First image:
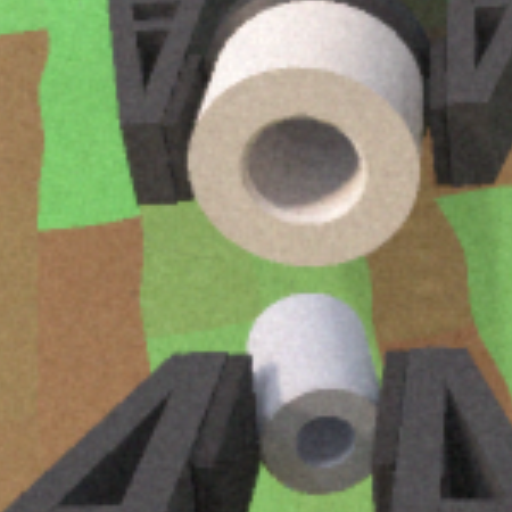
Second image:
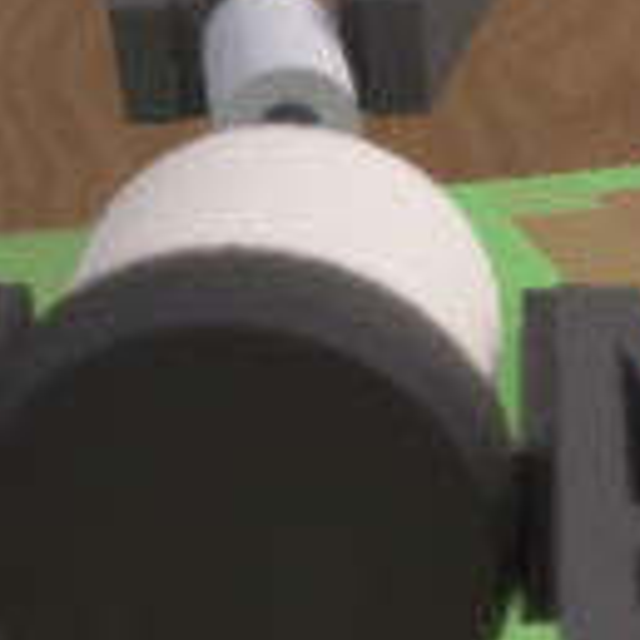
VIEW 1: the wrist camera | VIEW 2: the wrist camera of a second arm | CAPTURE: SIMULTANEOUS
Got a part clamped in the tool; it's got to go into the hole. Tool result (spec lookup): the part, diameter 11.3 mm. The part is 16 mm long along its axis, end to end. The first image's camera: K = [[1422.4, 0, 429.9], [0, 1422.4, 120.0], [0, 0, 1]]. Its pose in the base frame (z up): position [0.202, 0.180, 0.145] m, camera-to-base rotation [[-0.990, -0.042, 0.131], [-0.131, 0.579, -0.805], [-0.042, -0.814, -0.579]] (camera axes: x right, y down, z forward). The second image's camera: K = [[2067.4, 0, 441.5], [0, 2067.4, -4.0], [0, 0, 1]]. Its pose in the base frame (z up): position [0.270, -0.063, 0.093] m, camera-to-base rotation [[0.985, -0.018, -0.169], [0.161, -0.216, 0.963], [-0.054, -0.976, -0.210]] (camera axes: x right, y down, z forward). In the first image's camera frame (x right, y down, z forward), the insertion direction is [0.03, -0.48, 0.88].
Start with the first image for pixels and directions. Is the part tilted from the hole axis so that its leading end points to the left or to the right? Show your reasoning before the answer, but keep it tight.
Leading end at (307, 345)
10 mm back along its center line: (318, 404)
If it were straight, that would be at (295, 415)
The difference has a component of 20.1 px to the right
At about 11.32 px/mm, that's 20.1 / 11.32 = 1.8 mm
Its tail end leans asin(1.8 / 10) = 10° that way, so its leading end points to the left
Answer: left
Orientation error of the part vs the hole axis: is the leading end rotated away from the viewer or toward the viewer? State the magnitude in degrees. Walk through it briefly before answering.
Leading end at (307, 345)
10 mm back along its center line: (318, 404)
If it were straight, that would be at (295, 415)
The difference has a component of 13.1 px toward the viewer
At about 8.76 px/mm, that's 13.1 / 8.76 = 1.5 mm
Its tail end leans asin(1.5 / 10) = 9° that way, so its leading end points away from the viewer
Answer: away, 9°
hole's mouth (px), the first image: (303, 170)
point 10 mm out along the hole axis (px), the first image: (294, 218)
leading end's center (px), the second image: (288, 131)
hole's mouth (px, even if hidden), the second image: (287, 323)
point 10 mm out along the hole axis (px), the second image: (304, 252)
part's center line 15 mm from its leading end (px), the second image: (270, 48)
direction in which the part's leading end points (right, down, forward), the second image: [0.17, 0.41, -0.90]
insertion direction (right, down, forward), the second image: [-0.04, 0.32, -0.95]
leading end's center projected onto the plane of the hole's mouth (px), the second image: (230, 328)
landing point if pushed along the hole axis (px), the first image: (335, 171)
